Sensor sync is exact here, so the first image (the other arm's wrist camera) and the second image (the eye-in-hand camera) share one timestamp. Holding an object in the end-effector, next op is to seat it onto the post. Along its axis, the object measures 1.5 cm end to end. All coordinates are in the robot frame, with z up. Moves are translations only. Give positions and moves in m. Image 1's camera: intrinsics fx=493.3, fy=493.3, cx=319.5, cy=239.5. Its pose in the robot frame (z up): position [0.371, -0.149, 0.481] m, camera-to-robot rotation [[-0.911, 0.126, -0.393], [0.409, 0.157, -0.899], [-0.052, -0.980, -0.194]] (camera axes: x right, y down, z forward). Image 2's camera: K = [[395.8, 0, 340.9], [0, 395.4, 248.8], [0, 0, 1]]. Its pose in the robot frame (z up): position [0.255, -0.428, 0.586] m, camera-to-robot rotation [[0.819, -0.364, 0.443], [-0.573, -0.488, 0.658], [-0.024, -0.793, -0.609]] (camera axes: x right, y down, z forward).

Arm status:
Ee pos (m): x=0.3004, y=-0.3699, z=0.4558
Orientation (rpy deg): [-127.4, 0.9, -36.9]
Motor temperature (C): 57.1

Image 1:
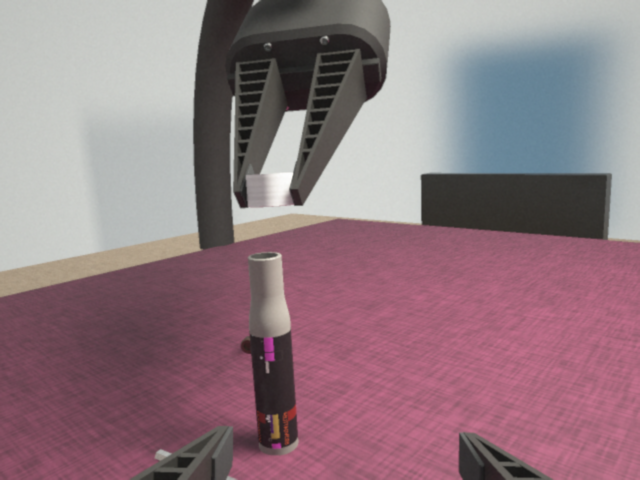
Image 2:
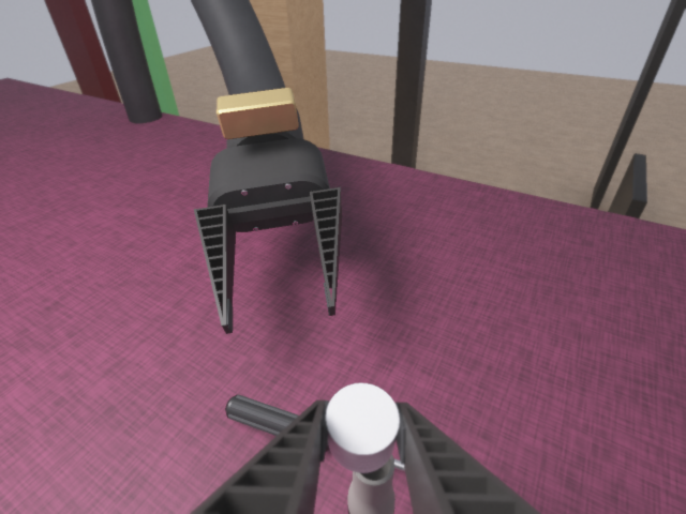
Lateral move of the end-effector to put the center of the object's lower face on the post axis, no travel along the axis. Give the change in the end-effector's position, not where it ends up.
x=0.0055, y=-0.0008, z=0.0000
